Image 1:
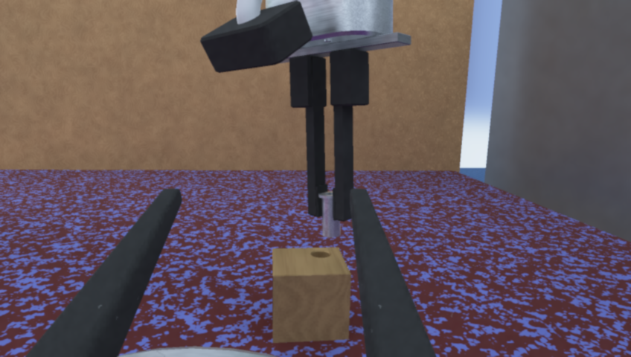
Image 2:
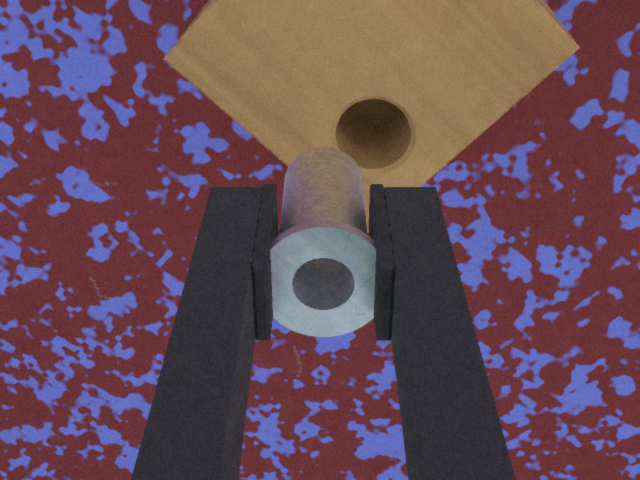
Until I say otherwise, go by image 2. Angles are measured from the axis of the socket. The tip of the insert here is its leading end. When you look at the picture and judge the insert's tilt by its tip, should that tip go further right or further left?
The tip should go further right.

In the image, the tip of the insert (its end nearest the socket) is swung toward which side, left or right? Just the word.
left

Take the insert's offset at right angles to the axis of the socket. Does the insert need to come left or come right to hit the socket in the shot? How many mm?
Right, 8.6 mm

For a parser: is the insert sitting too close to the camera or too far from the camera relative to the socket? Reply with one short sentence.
It is too far from the camera.

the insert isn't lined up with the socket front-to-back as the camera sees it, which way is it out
back, away from the camera
